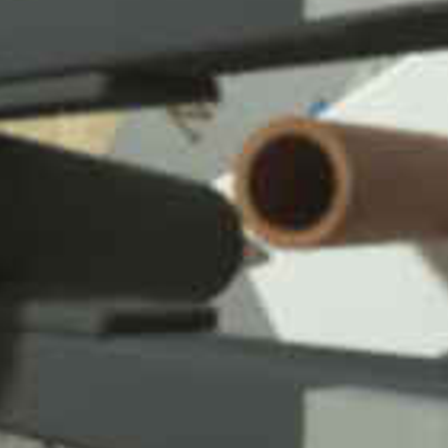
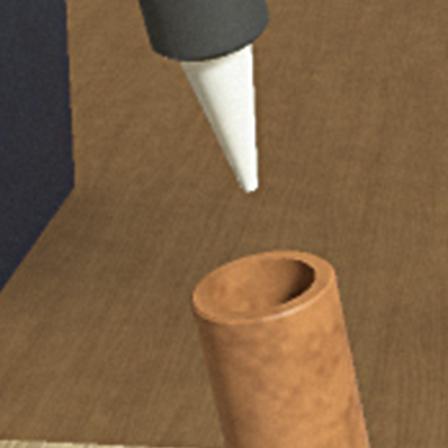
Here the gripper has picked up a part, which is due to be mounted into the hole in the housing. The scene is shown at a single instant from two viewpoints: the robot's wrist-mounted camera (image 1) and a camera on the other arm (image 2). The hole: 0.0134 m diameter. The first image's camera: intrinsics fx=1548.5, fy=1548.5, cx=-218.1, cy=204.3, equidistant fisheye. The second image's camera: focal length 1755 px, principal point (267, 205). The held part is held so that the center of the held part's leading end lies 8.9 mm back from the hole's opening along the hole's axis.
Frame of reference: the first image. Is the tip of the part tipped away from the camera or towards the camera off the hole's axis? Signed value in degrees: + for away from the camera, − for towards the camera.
1

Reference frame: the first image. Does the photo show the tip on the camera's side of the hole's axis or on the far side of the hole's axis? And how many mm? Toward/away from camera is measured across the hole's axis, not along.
Camera's side, 0.2 mm
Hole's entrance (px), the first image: (291, 183)
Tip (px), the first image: (265, 257)
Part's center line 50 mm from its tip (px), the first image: (62, 221)
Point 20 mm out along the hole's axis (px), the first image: (224, 181)
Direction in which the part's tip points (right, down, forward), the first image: [0.66, 0.10, 0.74]
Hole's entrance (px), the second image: (261, 284)
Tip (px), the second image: (249, 187)
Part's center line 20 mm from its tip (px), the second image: (213, 44)
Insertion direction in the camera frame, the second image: [0.19, 0.89, 0.41]
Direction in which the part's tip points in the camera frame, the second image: [0.21, 0.84, 0.49]
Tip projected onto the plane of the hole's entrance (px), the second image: (263, 250)
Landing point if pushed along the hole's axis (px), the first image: (293, 255)

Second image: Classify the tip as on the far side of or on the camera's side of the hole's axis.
Far side

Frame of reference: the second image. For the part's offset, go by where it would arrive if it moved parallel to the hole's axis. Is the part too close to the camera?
No.

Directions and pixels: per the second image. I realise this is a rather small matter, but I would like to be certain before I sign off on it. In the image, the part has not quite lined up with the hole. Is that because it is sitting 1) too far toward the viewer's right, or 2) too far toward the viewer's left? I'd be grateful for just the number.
1
